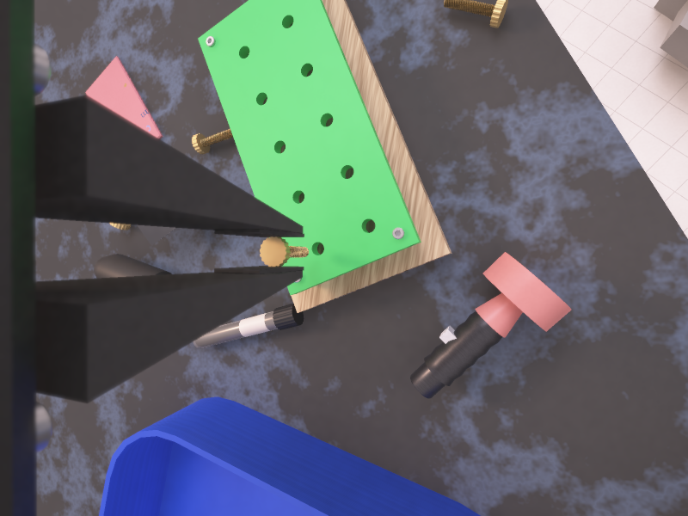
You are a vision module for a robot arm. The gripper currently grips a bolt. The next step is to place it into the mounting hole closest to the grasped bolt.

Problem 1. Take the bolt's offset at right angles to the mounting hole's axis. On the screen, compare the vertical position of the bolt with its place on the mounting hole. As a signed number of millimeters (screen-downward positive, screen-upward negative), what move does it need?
-1.3 mm
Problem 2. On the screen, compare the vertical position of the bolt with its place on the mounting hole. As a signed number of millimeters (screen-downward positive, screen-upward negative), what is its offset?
+1.3 mm
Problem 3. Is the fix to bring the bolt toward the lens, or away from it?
Toward the lens, 2.4 mm.
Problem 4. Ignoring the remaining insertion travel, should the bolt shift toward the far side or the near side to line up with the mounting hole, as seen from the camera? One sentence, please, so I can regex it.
It should shift toward the near side.
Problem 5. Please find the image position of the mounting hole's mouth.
(317, 248)
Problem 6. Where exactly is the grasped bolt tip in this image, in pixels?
(304, 252)
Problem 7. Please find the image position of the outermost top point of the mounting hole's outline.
(318, 241)
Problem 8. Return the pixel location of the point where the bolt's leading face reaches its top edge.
(304, 246)
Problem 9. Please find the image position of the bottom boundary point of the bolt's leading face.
(304, 257)
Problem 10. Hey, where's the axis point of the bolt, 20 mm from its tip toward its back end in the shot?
(276, 251)
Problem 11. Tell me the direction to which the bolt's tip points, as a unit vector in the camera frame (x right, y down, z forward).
[0.34, -0.01, 0.94]
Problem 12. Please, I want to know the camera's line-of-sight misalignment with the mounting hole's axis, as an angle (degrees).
24 deg
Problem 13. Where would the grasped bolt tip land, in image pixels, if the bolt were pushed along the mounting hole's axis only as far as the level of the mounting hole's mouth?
(312, 252)
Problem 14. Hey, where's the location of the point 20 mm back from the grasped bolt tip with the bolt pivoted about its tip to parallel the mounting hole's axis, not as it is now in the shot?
(276, 251)
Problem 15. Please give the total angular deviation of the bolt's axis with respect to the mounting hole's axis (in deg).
0 deg
